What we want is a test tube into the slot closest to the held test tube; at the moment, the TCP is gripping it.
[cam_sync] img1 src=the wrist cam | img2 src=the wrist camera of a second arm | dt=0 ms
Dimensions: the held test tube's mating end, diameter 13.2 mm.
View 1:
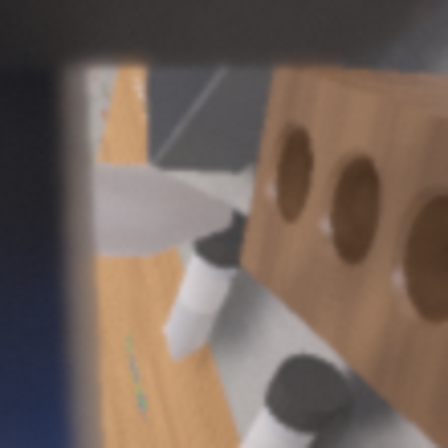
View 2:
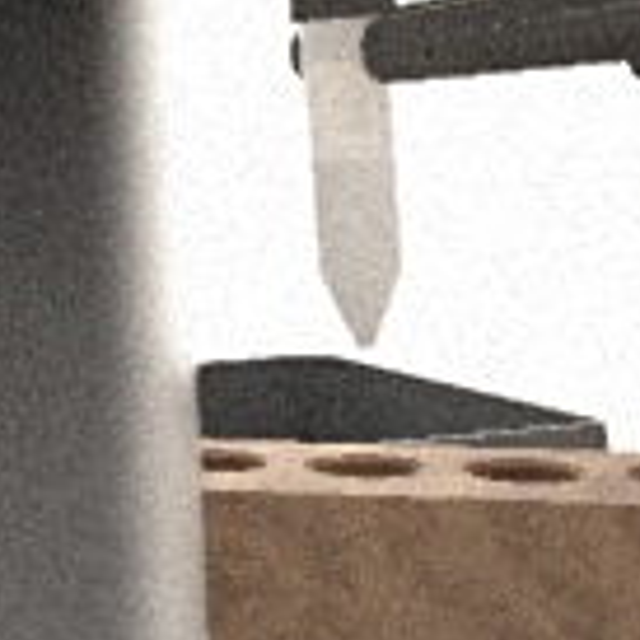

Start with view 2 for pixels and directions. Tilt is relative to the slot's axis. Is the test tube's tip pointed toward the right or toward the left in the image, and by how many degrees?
Toward the right, 3°
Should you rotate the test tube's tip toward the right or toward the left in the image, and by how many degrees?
Toward the left, 3°
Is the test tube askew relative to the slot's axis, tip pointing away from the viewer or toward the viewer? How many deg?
away, 1°
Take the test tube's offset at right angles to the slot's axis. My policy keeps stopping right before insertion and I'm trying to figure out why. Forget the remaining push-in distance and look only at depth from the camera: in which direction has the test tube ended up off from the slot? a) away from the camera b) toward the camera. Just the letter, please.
b
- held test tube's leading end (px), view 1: (228, 216)
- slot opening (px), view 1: (348, 210)
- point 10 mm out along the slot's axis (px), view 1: (283, 207)
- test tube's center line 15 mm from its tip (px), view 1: (126, 210)
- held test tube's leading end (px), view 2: (365, 348)
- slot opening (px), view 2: (365, 465)
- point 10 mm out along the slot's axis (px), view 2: (363, 400)
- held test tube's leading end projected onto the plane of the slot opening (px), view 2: (368, 467)
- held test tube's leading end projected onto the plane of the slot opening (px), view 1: (348, 222)
